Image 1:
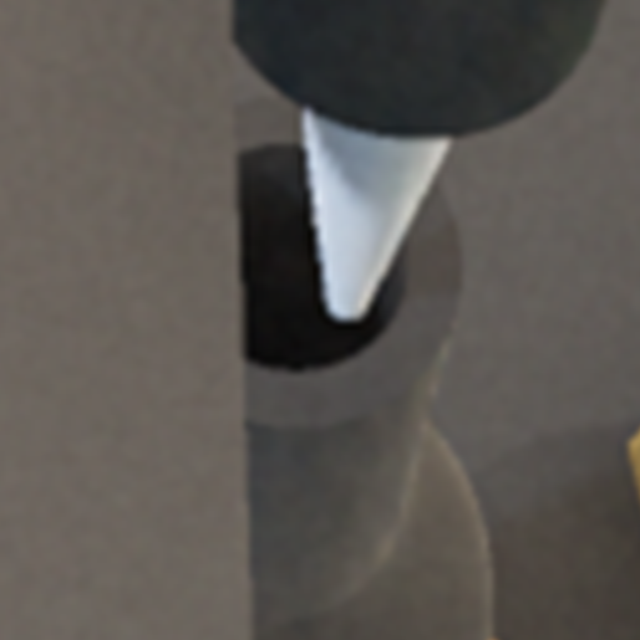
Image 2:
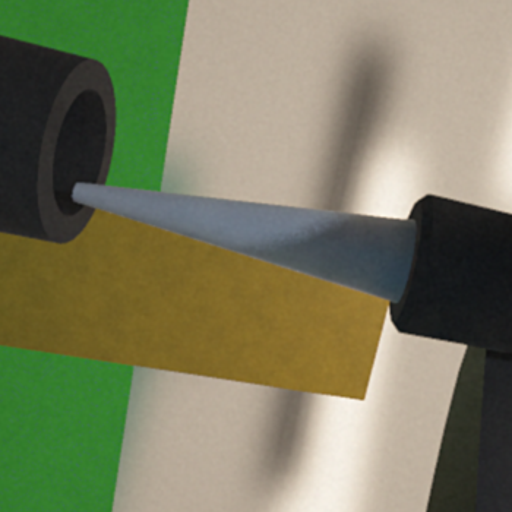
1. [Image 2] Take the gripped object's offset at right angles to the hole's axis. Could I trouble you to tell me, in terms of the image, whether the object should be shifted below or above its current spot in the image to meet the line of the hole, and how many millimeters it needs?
Above, 4.0 mm
